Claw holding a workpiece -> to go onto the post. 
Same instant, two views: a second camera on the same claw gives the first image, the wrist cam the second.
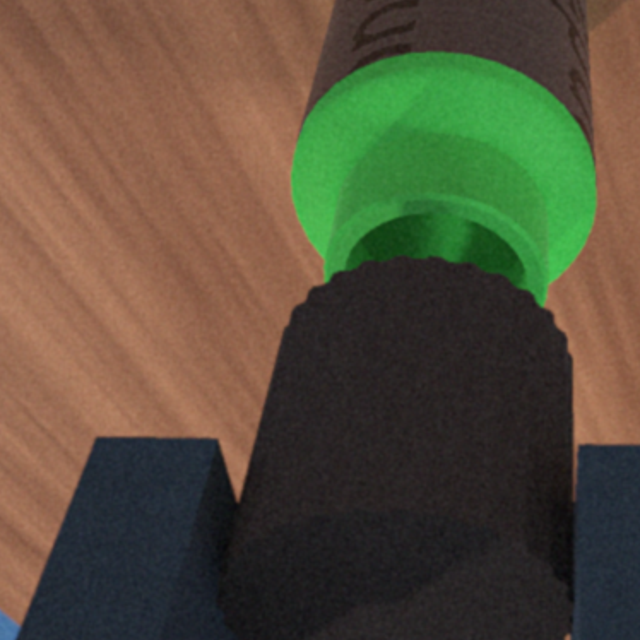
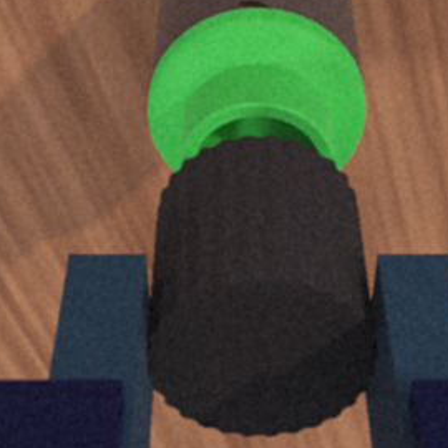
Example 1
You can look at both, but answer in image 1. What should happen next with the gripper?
It's lined up and straight, so slide it straight on.
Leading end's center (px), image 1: [428, 367]
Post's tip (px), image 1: [436, 286]
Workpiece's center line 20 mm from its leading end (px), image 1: [410, 511]
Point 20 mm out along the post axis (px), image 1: [423, 411]
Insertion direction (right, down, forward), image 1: [-0.02, -0.72, 0.69]
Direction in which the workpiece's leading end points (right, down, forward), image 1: [-0.01, -0.71, 0.70]
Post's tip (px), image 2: [257, 171]
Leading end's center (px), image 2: [257, 218]
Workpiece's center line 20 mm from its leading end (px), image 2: [260, 304]
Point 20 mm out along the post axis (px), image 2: [257, 247]
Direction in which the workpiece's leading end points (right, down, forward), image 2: [0.00, -0.71, 0.71]
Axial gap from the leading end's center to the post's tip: 13.2 mm
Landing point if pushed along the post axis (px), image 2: [257, 169]
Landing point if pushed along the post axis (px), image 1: [436, 288]
